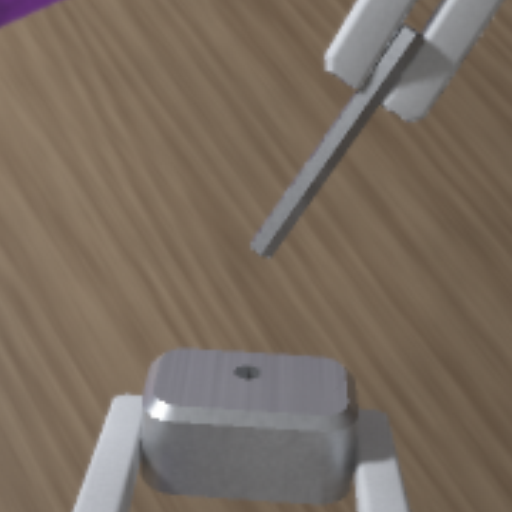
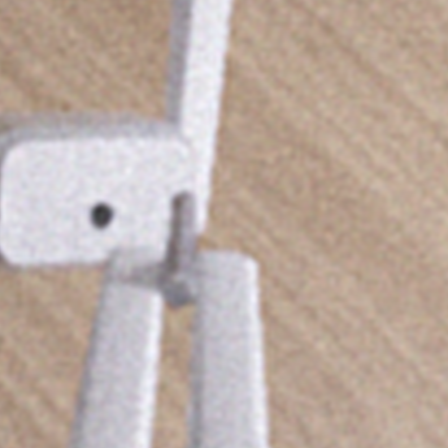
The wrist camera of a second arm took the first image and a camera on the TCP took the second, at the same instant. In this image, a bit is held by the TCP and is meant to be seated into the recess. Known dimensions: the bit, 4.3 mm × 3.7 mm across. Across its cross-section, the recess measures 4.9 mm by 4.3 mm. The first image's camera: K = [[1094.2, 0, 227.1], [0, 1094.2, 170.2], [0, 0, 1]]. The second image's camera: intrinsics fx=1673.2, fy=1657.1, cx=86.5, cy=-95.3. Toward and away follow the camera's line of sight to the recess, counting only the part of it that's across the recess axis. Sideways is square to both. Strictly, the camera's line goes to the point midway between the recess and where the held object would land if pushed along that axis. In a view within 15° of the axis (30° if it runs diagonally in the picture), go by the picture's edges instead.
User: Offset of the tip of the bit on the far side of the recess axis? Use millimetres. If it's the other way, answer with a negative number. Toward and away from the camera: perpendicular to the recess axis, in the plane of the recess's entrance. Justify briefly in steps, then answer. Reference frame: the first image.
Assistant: The first image: tip at (259, 251), recess at (247, 372)
The second image: tip at (184, 203), recess at (101, 215)
Let g be the gap along the axis, d the offset away from the first image's camera, and s the offset to the right in the first image
s ≈ 0.9 mm
In the first image it looks 18.7 mm out along the axis: 0.85 g + 0.52 d = 18.7
In the second image it looks -6.3 mm across the axis (down is positive): 0.91 d + 0.42 s = -6.3
Solving: g = 26.5 mm, d = -7.3 mm
Answer: -7.3

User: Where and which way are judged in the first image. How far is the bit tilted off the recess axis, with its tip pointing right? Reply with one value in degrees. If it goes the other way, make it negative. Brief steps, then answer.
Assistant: Tip at (259, 251)
30 mm back along its center line: (369, 94)
If it were straight, that would be at (270, 65)
The difference has a component of 102.1 px right
At about 6.8 px/mm, that's 102.1 / 6.8 = 15.0 mm
Its tail end leans asin(15.0 / 30) = 30° that way, so its tip points left
Answer: -30

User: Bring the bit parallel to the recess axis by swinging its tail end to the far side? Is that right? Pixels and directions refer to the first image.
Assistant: No

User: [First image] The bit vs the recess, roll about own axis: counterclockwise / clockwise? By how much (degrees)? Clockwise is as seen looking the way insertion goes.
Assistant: Unclear from this view: probably between 29° clockwise and 7° counterclockwise. I'd look again from closer, or from another side.

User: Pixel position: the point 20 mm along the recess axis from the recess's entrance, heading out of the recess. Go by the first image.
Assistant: (253, 267)

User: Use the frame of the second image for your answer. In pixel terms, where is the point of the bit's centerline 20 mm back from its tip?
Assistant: (181, 241)

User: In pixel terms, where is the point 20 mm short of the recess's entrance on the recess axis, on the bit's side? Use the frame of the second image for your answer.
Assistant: (165, 245)

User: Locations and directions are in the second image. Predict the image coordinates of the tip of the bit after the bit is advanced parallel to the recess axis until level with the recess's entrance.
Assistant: (98, 167)

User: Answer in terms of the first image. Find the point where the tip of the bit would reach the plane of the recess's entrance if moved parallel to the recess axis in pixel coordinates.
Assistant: (252, 396)
